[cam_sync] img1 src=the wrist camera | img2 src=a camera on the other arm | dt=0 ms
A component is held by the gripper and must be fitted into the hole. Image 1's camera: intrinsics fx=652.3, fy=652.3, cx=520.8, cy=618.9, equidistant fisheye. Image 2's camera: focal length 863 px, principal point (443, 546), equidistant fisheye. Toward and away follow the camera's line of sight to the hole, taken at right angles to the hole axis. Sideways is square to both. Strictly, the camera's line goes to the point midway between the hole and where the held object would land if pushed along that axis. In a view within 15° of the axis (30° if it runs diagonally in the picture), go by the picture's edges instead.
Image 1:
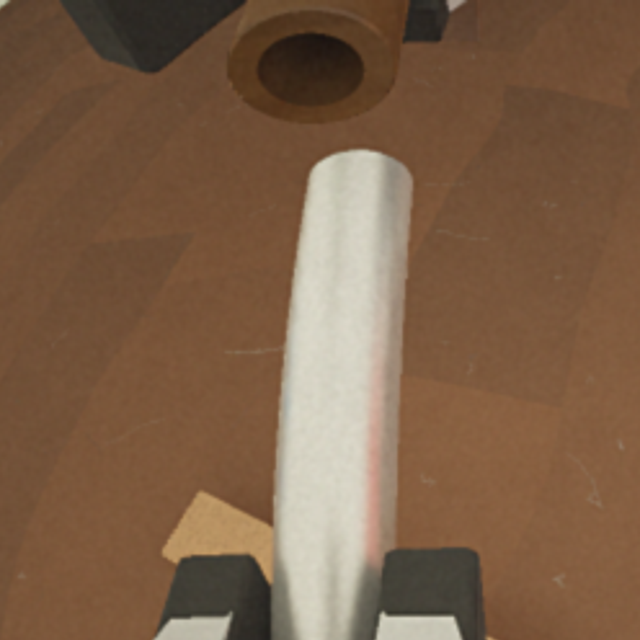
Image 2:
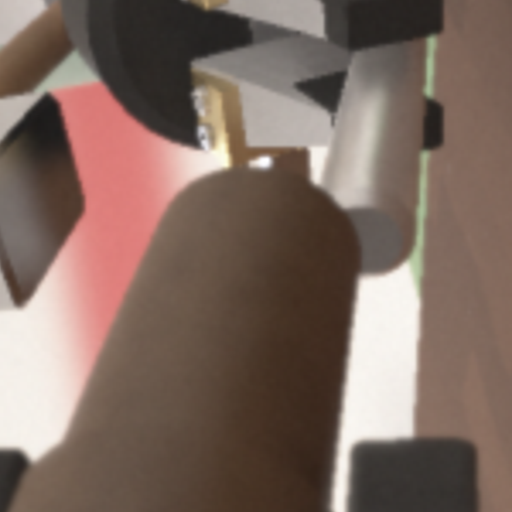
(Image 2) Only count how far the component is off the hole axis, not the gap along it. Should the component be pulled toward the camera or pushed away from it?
pulled

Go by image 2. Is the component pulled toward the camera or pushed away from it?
pushed

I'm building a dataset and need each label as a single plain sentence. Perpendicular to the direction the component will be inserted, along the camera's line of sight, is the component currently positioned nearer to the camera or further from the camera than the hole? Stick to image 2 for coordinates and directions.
It is positioned further from the camera.

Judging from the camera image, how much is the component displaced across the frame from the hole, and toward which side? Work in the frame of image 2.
10.0 mm toward the right
